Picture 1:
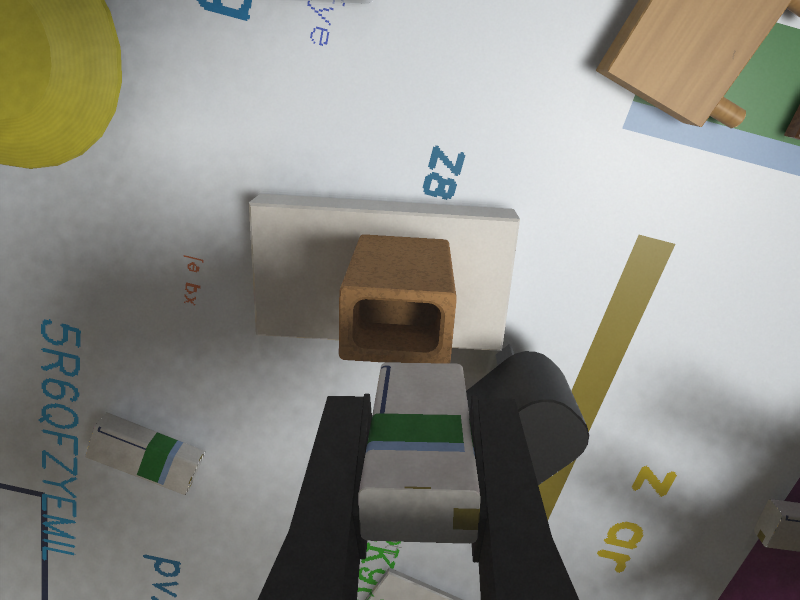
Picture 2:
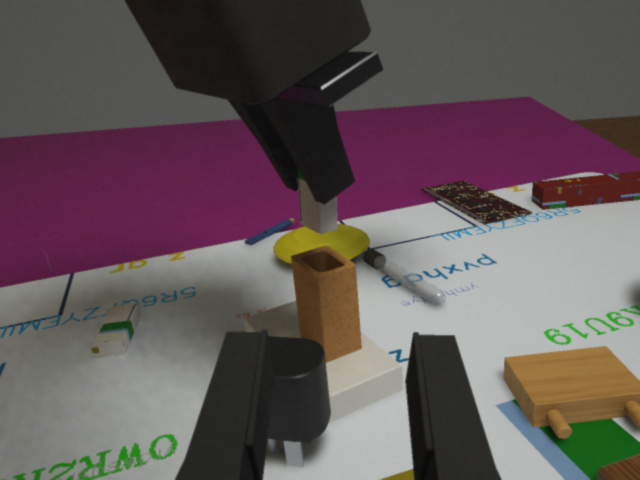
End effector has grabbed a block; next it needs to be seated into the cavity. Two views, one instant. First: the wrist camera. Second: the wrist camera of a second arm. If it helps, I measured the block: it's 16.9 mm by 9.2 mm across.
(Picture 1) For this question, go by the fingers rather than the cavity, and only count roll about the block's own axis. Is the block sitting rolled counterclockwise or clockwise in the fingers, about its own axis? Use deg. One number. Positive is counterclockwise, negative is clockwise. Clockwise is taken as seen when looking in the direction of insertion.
0
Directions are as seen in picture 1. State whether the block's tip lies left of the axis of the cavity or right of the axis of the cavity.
right
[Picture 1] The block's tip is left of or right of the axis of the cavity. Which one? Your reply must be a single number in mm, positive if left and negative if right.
-6.3
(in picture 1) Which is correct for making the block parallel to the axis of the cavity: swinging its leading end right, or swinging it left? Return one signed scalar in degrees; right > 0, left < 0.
0
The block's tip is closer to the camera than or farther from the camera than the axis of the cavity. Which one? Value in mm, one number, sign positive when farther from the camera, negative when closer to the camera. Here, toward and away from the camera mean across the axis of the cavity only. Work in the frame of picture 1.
3.2
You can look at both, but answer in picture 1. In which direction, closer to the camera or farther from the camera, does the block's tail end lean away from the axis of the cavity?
closer
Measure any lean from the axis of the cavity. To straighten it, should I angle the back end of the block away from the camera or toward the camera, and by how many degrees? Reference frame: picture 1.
Away from the camera, 3 degrees
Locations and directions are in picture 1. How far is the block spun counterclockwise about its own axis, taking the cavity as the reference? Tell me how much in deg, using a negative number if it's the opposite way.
3
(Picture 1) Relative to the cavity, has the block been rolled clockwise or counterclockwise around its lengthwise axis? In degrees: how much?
3° counterclockwise
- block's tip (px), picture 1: (421, 382)
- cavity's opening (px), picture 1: (396, 328)
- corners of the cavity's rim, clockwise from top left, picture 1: (352, 299), (442, 305), (437, 355), (351, 349)
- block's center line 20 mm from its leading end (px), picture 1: (420, 437)
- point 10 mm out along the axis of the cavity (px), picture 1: (393, 347)
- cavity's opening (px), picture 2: (322, 259)
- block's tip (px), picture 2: (318, 226)
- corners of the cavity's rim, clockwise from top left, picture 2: (298, 256), (324, 248), (346, 263), (320, 272)
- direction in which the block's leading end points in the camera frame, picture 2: [0.04, 0.93, 0.36]
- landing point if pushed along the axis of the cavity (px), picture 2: (322, 266)
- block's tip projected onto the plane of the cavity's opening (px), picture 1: (421, 341)
